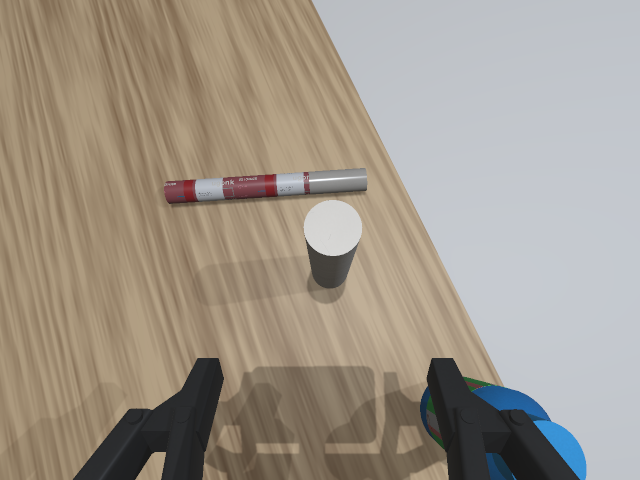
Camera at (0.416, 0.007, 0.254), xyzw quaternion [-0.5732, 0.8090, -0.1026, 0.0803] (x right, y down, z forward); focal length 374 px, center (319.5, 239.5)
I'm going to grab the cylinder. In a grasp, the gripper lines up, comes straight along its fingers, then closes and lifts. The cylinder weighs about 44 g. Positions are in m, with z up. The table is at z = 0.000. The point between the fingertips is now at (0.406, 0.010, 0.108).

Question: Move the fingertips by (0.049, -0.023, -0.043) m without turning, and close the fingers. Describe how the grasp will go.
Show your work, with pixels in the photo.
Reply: Open fingertips: (261, 252) and (409, 252)
Their height above the table: 0.064 m
Way in: clear.
The fingers overlap it by 0.019 m from their tips.
Width at the pads: 0.024 m
Once gripped, the pads press on it head-on.
Weight: about 44 g
Center of mass: (330, 254)
The pads can hold that.
Answer: It's held firmly, and lifts cleanly.
